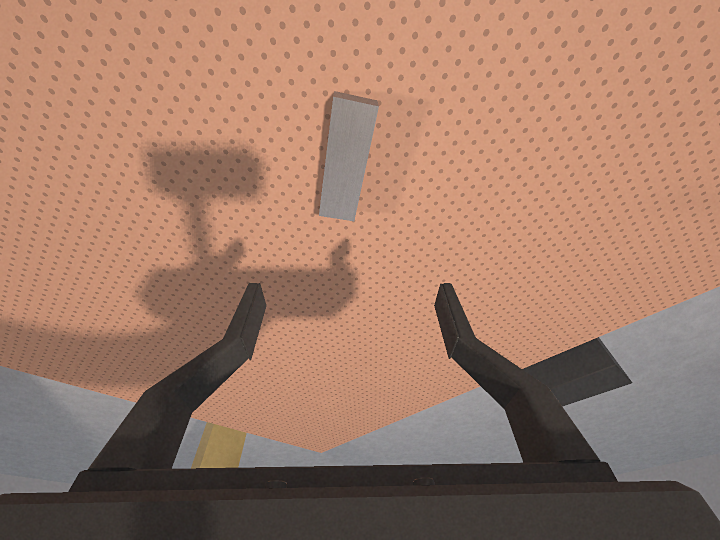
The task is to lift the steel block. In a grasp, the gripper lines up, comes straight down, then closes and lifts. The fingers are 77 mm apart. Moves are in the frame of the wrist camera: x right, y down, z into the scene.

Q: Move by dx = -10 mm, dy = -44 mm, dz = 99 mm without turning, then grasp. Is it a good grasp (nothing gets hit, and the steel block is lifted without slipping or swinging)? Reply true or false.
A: false

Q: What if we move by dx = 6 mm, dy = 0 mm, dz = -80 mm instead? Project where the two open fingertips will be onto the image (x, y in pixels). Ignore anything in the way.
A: (144, 333) and (585, 332)

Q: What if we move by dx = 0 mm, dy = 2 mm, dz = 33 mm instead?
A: (282, 293) and (421, 293)

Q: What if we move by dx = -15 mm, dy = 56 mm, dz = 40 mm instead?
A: (260, 386) and (393, 385)

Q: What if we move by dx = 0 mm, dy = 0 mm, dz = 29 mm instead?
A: (281, 290) and (423, 290)

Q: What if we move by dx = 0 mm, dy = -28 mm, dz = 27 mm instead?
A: (279, 237) and (424, 237)

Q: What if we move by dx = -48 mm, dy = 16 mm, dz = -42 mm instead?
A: (59, 360) and (317, 359)

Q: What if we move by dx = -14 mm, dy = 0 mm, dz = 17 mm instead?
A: (246, 291) and (400, 291)

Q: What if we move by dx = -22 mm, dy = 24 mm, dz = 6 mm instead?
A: (220, 345) and (387, 344)
